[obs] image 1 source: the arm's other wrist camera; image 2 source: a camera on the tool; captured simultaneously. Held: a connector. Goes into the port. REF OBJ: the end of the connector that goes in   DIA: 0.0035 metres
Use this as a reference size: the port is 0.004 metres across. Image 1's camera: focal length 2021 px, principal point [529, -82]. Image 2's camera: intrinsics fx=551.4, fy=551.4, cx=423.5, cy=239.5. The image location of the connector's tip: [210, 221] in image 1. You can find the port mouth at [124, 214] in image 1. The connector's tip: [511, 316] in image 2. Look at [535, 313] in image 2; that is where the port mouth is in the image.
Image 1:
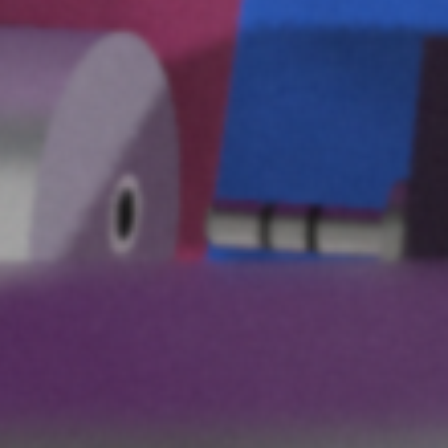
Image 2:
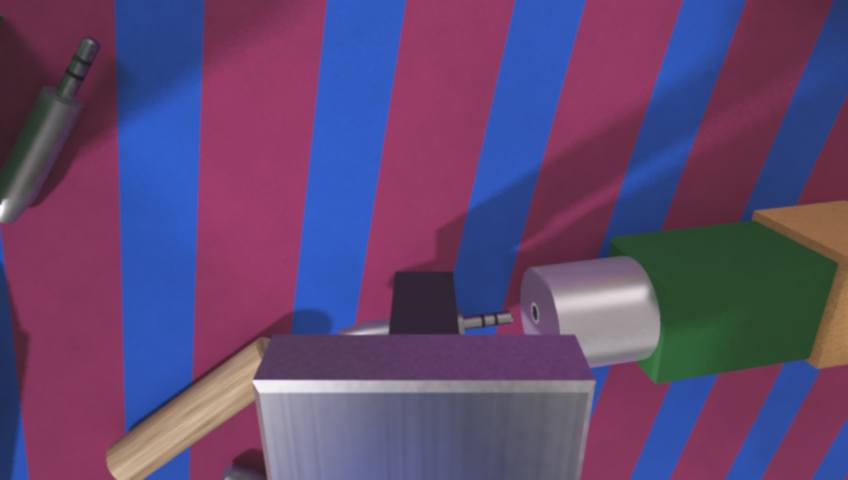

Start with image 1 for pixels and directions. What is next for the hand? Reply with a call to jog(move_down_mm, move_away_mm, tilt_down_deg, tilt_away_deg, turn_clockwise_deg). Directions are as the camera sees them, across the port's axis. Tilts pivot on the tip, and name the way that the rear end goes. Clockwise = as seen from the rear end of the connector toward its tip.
jog(-0.1, 0.2, 0, 0, 0)
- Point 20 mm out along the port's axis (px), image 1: [385, 232]
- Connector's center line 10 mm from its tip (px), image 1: [341, 230]
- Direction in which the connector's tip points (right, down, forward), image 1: [-0.98, -0.04, 0.18]
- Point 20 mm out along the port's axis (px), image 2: [463, 322]
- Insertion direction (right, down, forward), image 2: [0.98, -0.11, 0.15]
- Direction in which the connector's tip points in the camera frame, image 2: [0.98, -0.11, 0.15]
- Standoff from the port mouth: 6.8 mm
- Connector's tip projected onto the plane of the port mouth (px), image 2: [535, 313]
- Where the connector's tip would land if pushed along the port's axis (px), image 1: [123, 215]
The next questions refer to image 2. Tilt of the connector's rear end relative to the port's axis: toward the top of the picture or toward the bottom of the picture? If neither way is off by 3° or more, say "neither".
neither
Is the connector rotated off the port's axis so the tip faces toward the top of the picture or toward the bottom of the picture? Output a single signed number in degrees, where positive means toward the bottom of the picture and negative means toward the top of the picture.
0
